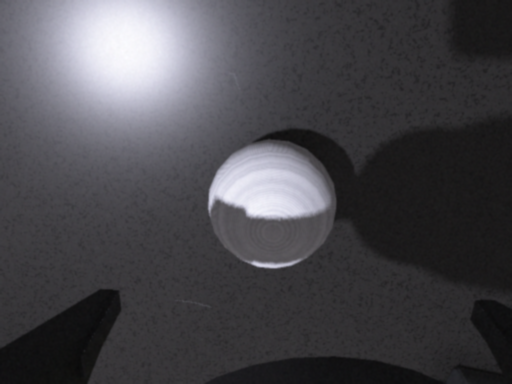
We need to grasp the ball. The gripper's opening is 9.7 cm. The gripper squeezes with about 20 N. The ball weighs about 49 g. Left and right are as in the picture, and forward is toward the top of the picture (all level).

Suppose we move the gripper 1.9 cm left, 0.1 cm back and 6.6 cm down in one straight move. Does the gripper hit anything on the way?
No.

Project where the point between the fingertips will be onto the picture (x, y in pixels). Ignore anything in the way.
[241, 210]

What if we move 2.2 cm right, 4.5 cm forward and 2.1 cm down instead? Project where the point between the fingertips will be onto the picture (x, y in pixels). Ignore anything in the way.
[373, 128]

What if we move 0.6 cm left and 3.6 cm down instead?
[272, 241]

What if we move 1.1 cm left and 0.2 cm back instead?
[257, 308]

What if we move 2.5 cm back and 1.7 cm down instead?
[289, 333]

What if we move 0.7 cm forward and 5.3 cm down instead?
[286, 205]

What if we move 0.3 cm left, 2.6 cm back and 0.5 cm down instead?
[282, 362]
